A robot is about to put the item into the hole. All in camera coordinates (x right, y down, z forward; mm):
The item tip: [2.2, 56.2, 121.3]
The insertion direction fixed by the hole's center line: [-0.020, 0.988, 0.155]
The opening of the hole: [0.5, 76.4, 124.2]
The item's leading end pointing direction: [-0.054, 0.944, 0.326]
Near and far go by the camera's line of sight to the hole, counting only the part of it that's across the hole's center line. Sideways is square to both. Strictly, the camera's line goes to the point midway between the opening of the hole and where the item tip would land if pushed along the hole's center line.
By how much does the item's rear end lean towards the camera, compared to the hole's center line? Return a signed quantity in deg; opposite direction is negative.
+10.1
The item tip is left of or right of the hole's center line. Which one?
Right
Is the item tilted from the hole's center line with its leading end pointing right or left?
Left
